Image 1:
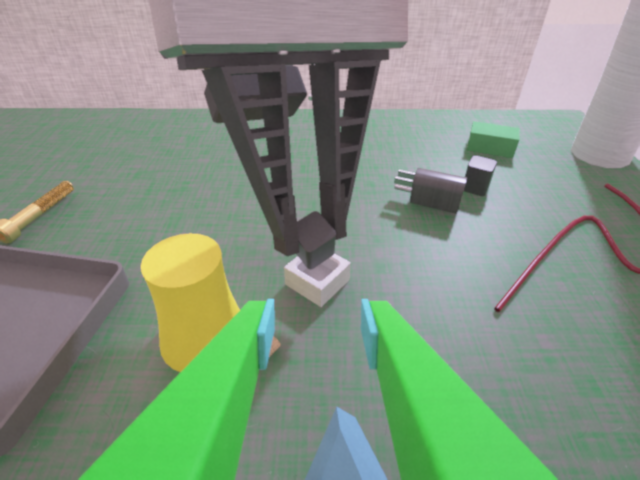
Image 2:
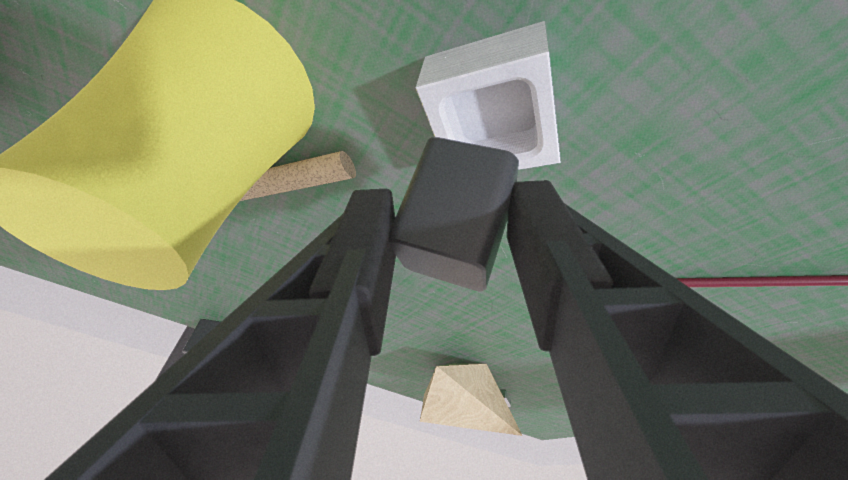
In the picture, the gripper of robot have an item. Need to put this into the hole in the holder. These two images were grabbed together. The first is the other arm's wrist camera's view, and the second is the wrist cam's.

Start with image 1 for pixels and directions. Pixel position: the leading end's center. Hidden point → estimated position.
(313, 250)

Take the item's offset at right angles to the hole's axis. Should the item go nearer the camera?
No

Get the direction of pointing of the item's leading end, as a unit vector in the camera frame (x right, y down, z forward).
[0.02, 0.47, 0.88]

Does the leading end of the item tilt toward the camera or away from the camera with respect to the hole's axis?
away

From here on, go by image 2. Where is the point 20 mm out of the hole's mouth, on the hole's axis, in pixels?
(489, 175)

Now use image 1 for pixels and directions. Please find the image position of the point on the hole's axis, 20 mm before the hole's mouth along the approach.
(317, 243)

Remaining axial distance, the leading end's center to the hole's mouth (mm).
16.9 mm

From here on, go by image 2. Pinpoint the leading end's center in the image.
(473, 169)

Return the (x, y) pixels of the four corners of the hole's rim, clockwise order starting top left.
(440, 101), (528, 79), (540, 152), (463, 166)

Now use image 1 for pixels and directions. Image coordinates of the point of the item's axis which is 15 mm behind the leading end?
(312, 240)

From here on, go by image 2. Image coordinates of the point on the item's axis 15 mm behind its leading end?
(455, 219)

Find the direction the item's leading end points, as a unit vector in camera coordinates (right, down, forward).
[0.34, -0.89, 0.31]

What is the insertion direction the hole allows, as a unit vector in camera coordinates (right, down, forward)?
[0.14, -0.77, 0.62]

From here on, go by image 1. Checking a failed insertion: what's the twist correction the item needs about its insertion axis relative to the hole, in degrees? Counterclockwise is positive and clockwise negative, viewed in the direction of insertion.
15.0°

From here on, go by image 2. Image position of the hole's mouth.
(492, 128)

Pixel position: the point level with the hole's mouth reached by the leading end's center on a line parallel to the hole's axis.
(477, 130)

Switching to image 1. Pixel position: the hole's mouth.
(317, 264)

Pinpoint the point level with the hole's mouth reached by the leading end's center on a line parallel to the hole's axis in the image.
(313, 267)

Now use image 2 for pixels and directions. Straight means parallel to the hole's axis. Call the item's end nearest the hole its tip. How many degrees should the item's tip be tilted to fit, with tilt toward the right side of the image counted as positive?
-12.8°

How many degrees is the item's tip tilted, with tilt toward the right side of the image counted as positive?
12.8°
